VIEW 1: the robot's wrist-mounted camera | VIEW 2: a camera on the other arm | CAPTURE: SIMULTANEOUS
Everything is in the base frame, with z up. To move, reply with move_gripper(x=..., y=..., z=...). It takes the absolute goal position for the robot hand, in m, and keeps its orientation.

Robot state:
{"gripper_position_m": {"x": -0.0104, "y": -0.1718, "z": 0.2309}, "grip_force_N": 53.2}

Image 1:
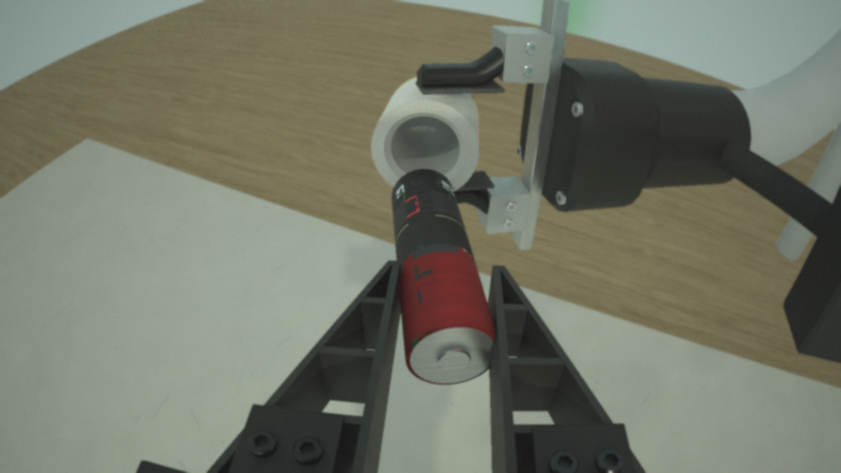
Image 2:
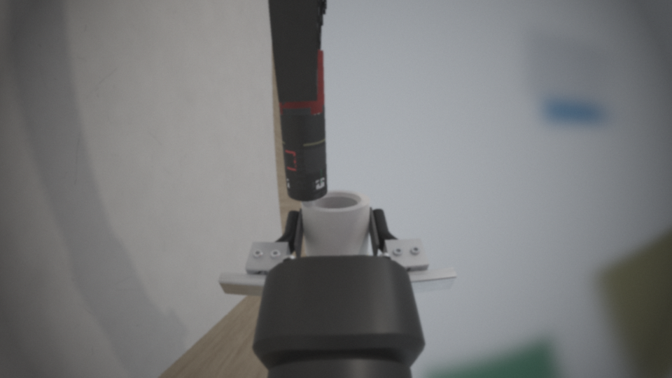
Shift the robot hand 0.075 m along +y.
move_gripper(x=-0.0104, y=-0.0968, z=0.2309)
